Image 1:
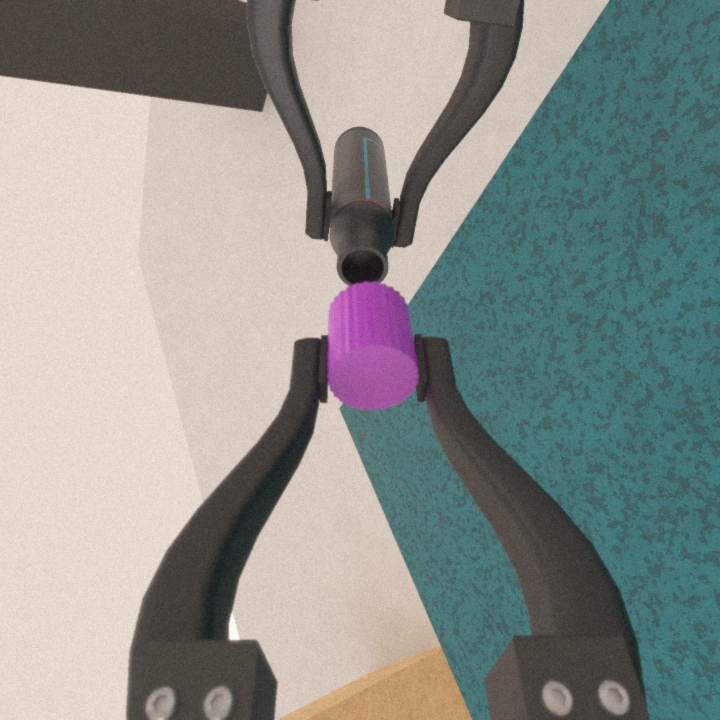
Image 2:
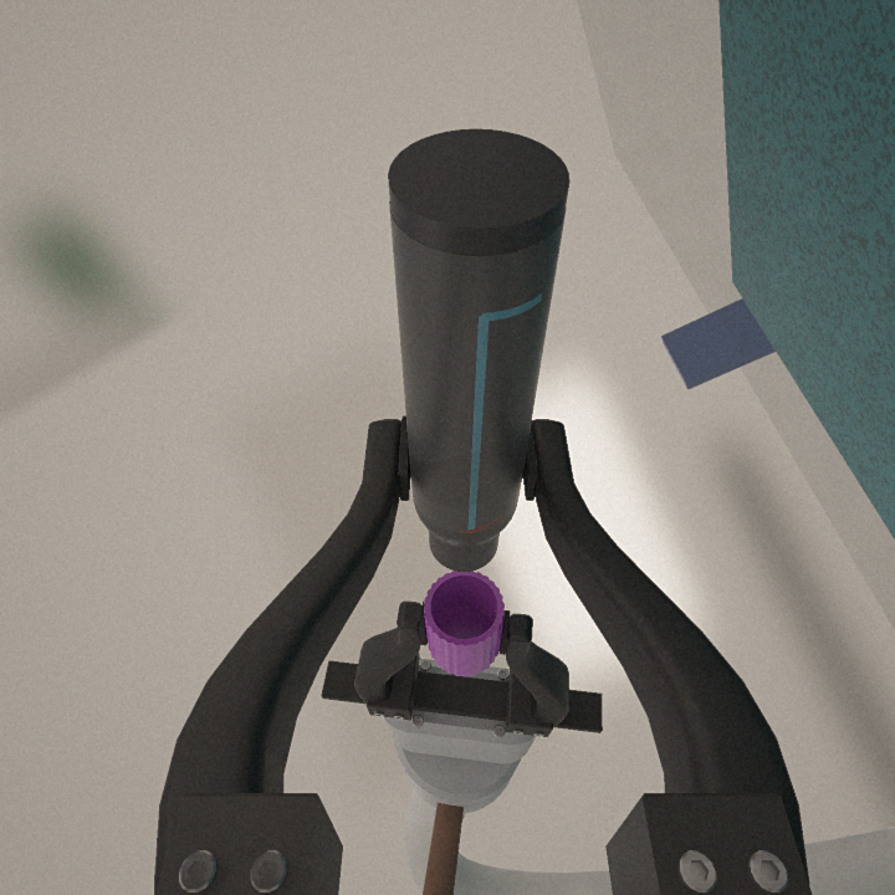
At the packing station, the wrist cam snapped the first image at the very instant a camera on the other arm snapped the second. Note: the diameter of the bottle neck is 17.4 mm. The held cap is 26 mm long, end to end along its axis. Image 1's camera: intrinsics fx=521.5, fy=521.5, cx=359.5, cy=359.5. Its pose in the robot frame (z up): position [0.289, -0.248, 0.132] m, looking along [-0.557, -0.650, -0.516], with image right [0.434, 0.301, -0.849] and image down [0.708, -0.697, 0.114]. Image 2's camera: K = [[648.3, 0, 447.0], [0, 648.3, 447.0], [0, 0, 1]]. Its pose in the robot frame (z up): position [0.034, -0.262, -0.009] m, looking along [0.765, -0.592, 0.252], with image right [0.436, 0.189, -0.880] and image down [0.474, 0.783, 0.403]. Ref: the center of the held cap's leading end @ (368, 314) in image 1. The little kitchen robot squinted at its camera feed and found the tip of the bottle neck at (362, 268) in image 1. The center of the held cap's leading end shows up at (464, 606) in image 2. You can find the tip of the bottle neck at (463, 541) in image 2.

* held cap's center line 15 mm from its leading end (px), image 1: (371, 350)
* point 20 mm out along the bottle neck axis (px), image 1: (363, 304)
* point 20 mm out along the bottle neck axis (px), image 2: (462, 576)
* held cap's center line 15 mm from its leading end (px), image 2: (464, 626)
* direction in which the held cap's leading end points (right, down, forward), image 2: [-0.02, -0.61, -0.80]
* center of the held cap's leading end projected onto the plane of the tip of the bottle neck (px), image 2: (466, 556)
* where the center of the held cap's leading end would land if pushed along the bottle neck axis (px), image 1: (366, 257)

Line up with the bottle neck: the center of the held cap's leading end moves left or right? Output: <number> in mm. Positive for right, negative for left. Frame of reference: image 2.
-1

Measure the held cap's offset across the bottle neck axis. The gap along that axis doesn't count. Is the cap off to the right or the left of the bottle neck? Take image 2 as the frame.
It's off to the right.

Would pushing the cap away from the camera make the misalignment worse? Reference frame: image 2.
No

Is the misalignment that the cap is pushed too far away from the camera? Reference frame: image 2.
No

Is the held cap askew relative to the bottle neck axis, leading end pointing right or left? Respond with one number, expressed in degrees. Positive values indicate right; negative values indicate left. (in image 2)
-1
